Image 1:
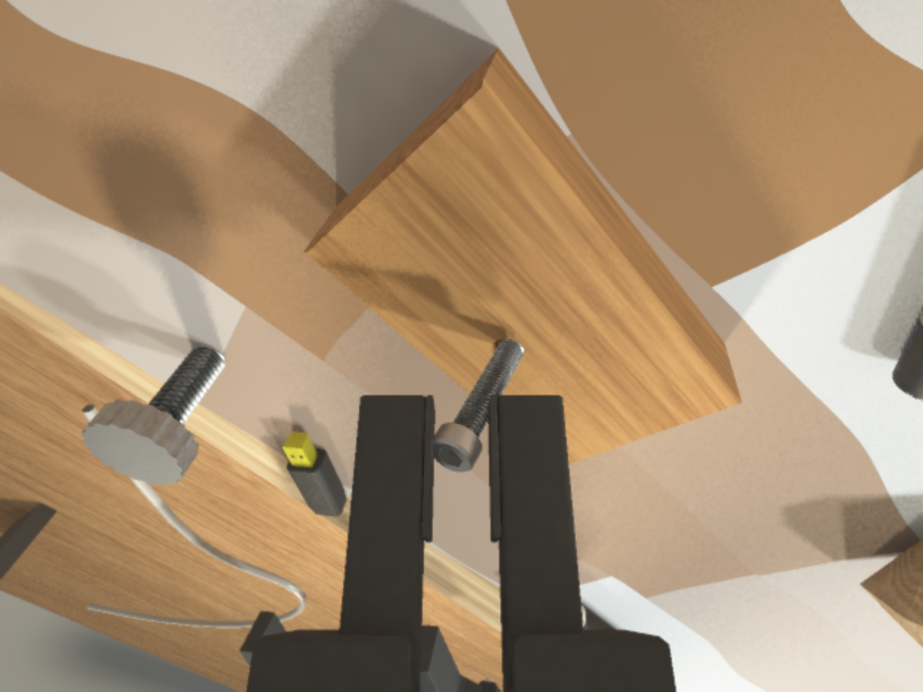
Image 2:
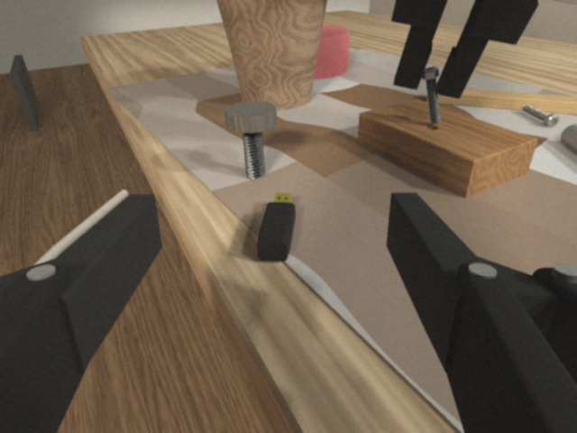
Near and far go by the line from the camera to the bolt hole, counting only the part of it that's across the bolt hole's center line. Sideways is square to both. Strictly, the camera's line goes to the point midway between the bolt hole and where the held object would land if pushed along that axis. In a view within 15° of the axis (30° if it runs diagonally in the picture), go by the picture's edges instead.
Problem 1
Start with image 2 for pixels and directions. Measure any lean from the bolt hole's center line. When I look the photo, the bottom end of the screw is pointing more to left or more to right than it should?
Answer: right
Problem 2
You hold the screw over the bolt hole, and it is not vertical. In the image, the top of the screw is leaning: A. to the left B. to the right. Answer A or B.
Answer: A
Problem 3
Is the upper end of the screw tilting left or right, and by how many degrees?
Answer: Left, 15 degrees
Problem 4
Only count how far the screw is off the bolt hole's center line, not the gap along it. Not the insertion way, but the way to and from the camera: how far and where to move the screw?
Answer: 3.3 mm closer to the camera
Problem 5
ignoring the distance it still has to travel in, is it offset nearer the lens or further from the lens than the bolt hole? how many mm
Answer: further from the lens, 3.3 mm
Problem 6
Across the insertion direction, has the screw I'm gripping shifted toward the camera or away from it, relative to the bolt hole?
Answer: It has shifted away from the camera.
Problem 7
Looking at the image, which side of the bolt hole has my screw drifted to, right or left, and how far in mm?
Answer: Right, 1.2 mm
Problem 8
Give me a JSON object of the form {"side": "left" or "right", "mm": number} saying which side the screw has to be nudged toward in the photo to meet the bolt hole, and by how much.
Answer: {"side": "left", "mm": 1.2}
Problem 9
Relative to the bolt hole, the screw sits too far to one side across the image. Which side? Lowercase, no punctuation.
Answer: right
